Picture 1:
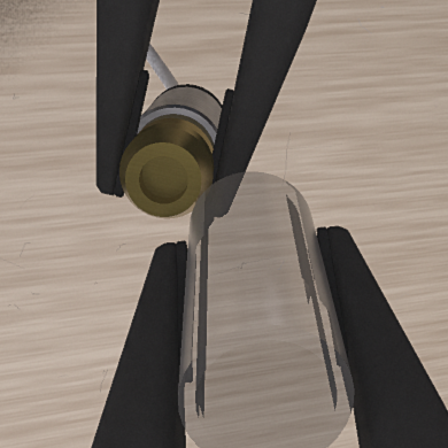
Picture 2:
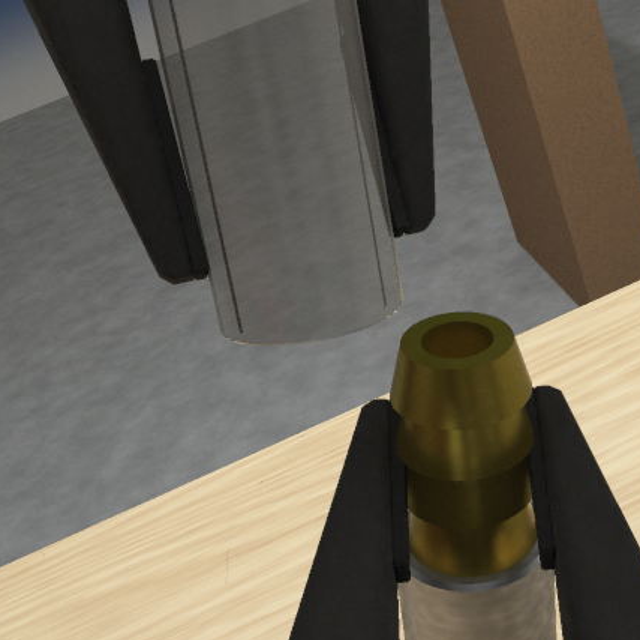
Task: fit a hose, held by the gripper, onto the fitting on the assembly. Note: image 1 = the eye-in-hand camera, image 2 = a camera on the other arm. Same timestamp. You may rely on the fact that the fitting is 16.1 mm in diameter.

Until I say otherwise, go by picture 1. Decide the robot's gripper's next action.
Tilt the hose's tail end 11° toward the top of the picture, pivoting on its leading end. Move the hose 14 mm left and 8 mm toward the top of the picture. Then guide it straight on.
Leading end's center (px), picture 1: (251, 228)
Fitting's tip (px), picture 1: (163, 180)
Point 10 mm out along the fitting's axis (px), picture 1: (158, 192)
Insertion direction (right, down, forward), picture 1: [-0.07, -0.22, 0.97]
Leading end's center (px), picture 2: (313, 314)
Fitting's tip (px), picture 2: (457, 339)
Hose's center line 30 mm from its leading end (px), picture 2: (260, 36)
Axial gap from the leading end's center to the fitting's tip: 2 mm
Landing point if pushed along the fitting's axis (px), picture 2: (315, 330)
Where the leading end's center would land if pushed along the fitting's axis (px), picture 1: (251, 225)
